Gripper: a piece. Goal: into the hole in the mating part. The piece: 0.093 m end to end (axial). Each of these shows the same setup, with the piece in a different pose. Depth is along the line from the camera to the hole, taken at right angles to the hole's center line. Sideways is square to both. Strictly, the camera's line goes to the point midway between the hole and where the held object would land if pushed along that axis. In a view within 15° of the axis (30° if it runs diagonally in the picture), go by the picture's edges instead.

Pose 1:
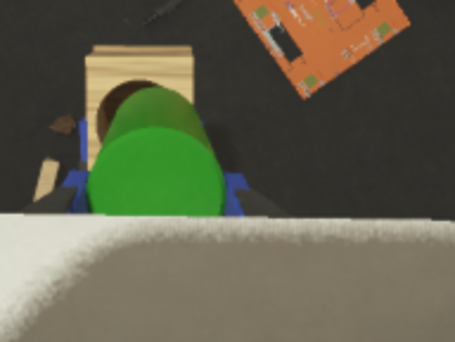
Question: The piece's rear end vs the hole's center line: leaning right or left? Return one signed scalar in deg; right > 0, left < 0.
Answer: 0
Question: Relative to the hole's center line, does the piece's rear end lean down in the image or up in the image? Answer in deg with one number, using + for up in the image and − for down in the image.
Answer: 0
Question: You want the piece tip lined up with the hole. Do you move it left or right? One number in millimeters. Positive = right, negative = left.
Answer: -6.6

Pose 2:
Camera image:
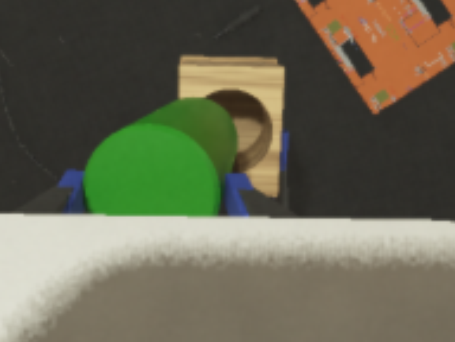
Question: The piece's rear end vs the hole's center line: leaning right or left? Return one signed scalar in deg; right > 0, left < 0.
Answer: -5
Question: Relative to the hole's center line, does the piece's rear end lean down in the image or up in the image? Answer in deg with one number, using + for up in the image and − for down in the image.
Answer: 2
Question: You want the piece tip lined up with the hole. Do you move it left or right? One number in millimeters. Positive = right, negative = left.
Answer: 13.4

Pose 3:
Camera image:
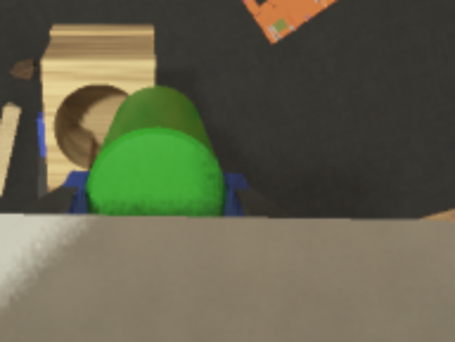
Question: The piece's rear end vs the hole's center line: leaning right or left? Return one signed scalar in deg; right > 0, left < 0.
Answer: -3
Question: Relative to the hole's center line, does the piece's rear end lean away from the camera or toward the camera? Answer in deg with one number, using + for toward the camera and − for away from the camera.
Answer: 9
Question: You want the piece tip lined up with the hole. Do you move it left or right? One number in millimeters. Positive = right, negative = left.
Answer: -20.7

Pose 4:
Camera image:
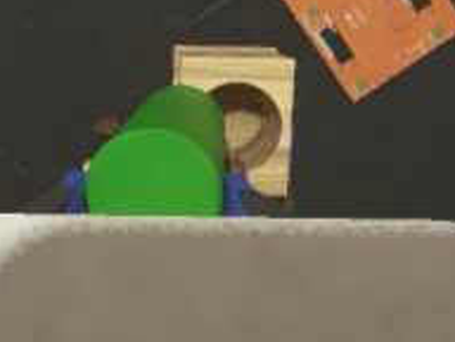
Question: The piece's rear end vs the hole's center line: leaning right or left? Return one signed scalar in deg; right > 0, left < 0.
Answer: -6
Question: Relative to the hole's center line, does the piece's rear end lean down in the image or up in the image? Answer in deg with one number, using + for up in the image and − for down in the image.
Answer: 0
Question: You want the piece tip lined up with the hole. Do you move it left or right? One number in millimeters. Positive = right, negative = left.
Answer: 20.1

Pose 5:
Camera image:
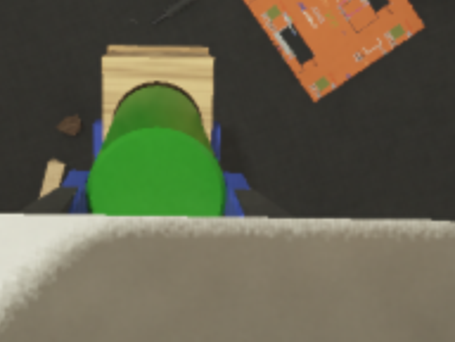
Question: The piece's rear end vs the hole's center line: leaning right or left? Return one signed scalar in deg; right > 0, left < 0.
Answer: 0
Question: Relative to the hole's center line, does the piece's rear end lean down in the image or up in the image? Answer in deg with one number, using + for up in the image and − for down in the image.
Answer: 0
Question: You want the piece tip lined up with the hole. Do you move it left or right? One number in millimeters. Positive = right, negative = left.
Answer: 0.0

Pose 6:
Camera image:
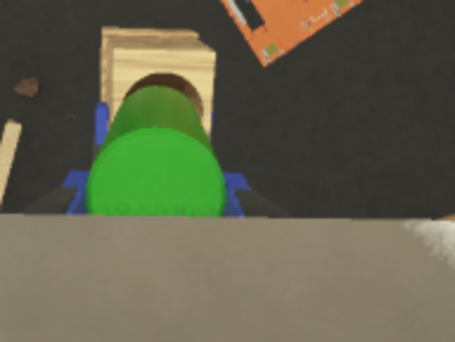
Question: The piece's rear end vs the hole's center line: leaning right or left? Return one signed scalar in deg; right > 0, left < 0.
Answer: -4
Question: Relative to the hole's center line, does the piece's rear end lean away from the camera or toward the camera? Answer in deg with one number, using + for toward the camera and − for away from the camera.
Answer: 8
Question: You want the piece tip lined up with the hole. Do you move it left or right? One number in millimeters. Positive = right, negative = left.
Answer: 4.7

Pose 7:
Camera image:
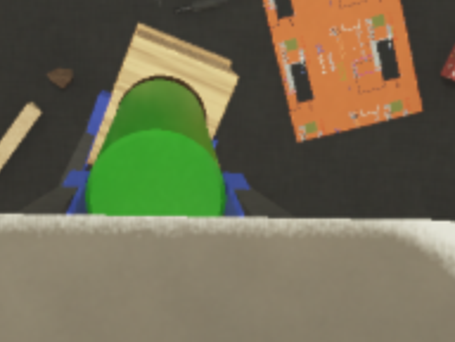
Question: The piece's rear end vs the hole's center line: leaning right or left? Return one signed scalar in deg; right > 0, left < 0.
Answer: 0
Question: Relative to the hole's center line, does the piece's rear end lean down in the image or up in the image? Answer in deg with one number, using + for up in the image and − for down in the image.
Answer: 0
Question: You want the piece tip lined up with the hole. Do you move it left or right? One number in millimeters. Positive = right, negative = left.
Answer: 0.4
